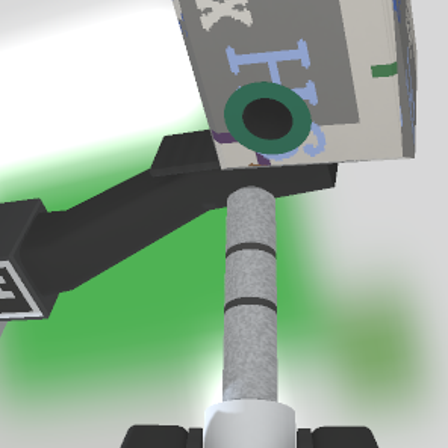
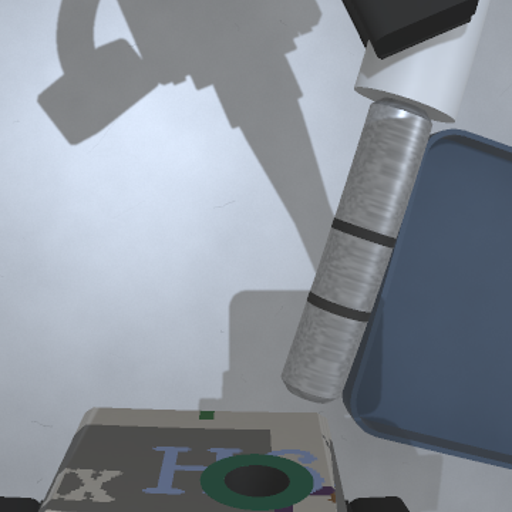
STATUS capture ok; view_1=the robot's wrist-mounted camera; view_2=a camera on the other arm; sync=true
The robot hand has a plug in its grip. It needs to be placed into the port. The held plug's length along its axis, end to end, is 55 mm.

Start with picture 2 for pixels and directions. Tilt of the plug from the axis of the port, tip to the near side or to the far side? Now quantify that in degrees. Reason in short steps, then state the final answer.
If it were straight, the plug would be seen about 67° from end-on
It's seen about 75° from end-on
Its tail end leans 75 - 67 = 8° to the far side, so its tip points to the near side
=> 8 deg to the near side
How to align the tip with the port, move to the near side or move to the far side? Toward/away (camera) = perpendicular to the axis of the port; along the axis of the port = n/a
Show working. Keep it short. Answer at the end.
Picture 2: tip at [307, 394], port at [257, 480]
Picture 1: tip at [251, 196], port at [267, 119]
Let g be the gap along the axis, d the offset away from picture 2's camera, and s the offset to the right in picture 2
s ≈ 4.8 mm
In picture 2 it looks 8.8 mm out along the axis: 0.87 g + 0.5 d - 0.02 s = 8.8
In picture 1 it looks 0.7 mm across the axis (right is positive): 0.93 d + 0.36 s = 0.7
Solving: g = 10.9 mm, d = -1.1 mm
=> Far side
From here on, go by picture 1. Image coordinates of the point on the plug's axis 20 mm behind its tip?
[250, 335]
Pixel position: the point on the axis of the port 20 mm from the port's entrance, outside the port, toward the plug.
[240, 214]
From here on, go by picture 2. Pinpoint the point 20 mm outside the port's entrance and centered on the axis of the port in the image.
[262, 301]
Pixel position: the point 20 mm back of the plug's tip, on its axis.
[373, 203]
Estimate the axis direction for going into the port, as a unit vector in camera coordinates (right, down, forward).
[0.00, 0.96, 0.26]
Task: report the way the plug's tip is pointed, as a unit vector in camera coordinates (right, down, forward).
[-0.30, 0.94, 0.17]
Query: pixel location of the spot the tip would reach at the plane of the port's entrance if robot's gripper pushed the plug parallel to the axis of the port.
[301, 487]
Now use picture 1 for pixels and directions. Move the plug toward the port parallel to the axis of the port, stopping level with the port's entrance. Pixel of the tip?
[264, 147]
